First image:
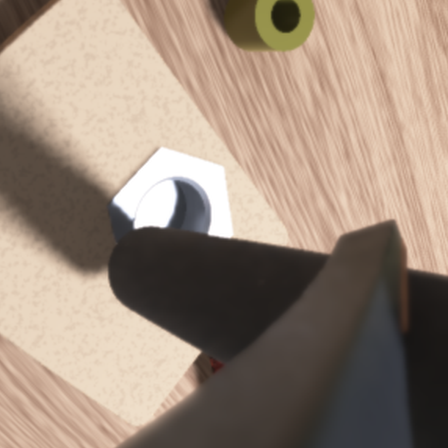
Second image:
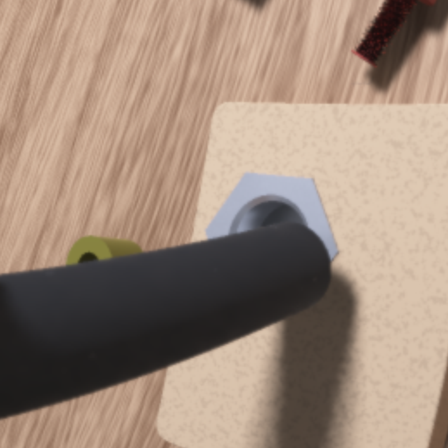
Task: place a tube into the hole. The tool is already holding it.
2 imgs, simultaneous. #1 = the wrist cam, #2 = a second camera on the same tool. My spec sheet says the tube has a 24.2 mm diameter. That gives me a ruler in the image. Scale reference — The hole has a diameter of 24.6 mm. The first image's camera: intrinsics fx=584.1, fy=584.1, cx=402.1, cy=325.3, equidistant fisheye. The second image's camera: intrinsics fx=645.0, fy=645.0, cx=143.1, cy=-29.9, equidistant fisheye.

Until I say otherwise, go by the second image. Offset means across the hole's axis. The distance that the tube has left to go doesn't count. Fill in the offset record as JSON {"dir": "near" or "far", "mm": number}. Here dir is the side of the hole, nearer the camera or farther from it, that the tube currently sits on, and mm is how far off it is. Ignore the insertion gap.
{"dir": "near", "mm": 17}
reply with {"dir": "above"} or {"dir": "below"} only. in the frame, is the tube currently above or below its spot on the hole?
{"dir": "below"}
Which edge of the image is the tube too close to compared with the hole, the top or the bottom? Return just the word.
bottom
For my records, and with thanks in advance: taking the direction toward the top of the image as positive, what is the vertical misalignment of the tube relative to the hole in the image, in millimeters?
-7 mm
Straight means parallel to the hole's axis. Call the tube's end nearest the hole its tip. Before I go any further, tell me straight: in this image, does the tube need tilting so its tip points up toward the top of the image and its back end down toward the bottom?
No
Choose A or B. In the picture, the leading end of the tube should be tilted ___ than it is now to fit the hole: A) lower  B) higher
A
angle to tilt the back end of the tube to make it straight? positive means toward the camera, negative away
+3.6°
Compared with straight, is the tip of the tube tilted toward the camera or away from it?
The tip is tilted 3.6° toward the camera.
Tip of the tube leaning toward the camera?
Yes
